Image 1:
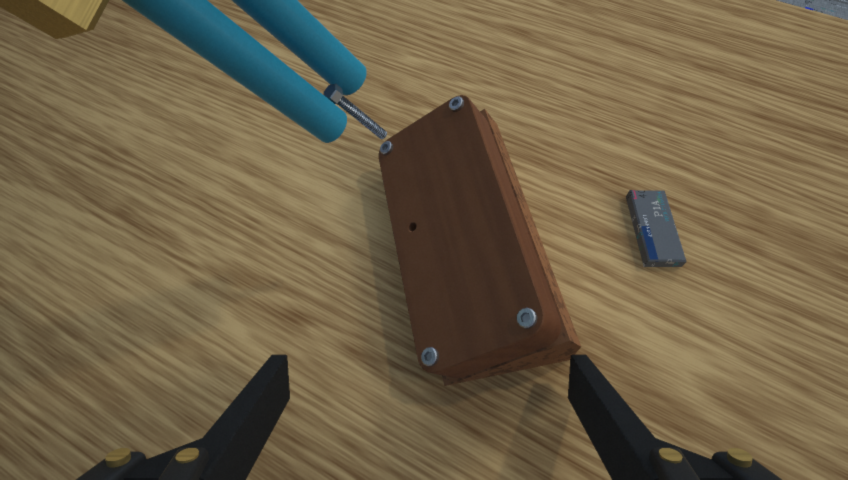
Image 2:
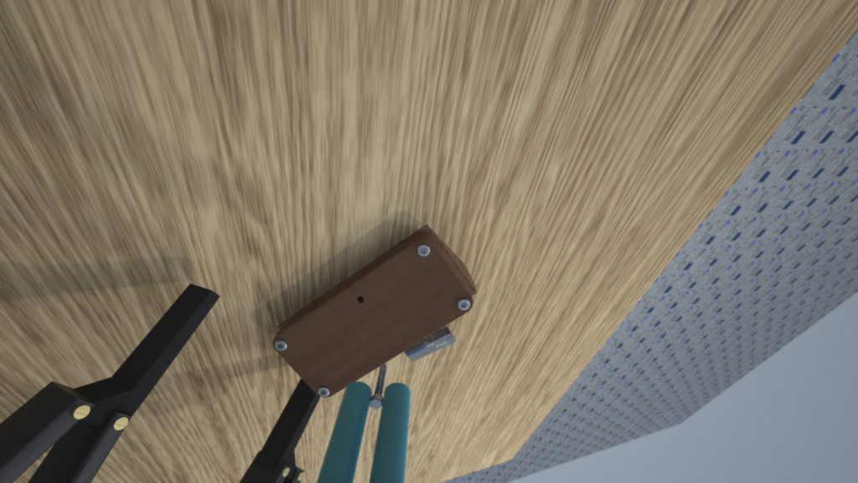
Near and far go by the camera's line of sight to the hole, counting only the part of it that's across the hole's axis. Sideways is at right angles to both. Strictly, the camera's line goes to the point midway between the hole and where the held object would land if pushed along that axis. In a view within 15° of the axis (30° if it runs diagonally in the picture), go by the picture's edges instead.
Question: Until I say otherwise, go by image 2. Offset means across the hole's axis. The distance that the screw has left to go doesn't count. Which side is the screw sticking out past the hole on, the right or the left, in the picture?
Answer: right
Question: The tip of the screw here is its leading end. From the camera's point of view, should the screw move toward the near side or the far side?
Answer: Toward the near side.
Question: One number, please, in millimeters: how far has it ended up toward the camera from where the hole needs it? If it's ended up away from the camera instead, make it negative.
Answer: -6 mm
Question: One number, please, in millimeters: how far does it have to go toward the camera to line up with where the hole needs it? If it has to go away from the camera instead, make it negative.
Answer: +6 mm
